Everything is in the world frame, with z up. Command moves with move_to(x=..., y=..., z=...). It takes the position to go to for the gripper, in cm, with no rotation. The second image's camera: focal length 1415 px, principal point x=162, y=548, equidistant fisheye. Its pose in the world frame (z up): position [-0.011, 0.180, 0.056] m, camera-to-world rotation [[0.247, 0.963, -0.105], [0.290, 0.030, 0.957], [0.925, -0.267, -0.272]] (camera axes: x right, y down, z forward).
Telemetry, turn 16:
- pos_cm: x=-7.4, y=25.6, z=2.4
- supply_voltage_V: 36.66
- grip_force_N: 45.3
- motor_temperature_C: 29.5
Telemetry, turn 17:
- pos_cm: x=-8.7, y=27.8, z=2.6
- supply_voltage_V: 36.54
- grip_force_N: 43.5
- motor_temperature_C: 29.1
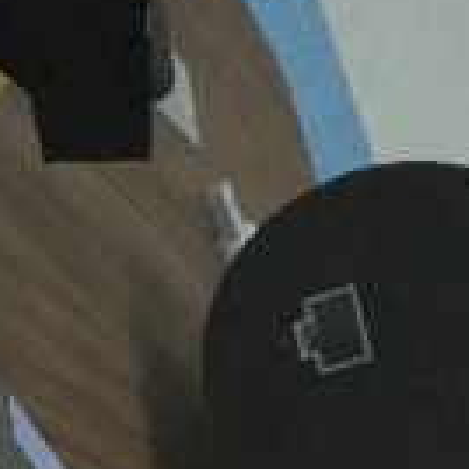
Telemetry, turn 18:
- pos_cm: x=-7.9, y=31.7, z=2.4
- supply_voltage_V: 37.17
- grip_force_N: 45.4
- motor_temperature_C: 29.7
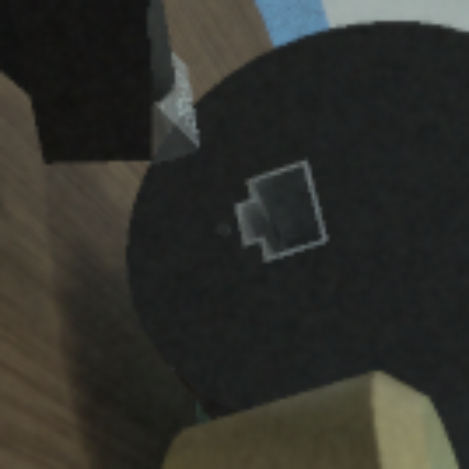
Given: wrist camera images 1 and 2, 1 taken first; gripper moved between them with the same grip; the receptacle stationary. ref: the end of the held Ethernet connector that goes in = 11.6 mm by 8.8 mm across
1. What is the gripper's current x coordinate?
-7.9
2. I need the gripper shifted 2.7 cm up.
move_to(x=-7.9, y=31.7, z=5.1)
